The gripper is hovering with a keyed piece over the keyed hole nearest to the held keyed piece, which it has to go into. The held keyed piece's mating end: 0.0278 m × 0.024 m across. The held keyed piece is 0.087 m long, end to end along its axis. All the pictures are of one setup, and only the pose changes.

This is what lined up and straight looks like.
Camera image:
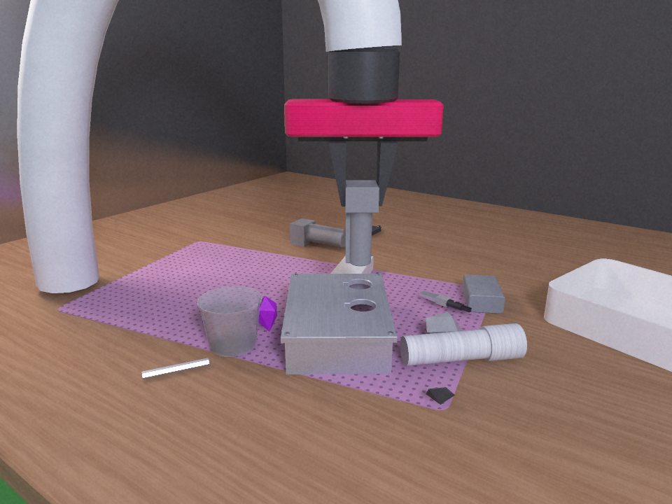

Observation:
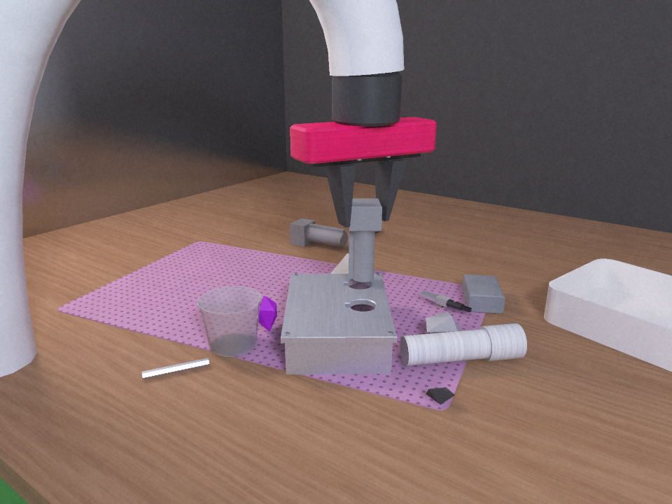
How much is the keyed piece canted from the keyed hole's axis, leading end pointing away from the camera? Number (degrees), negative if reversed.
0
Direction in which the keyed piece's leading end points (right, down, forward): [0.00, 0.94, 0.35]

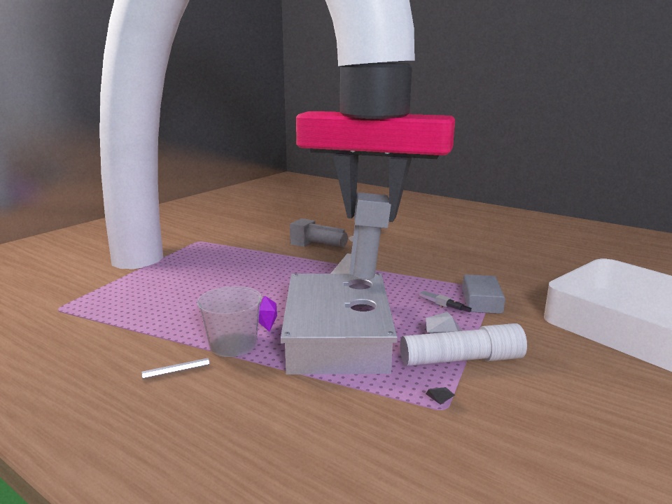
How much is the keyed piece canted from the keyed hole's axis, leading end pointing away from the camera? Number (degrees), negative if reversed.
0
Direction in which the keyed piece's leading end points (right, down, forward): [-0.10, 0.93, 0.34]

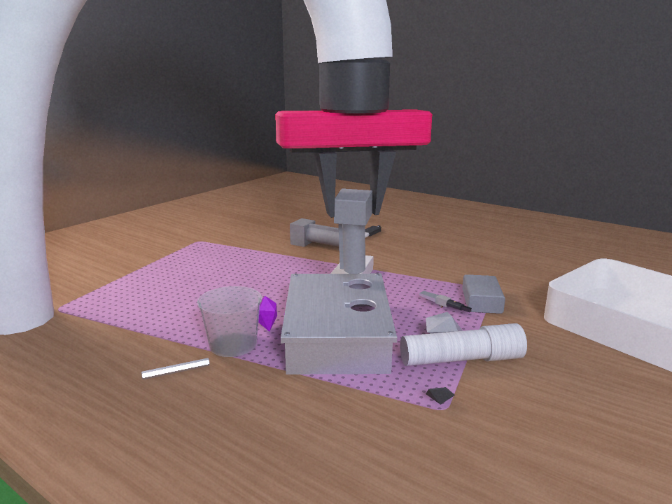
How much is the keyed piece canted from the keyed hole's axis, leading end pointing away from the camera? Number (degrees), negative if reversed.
+6
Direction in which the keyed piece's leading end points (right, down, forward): [0.03, 0.89, 0.45]
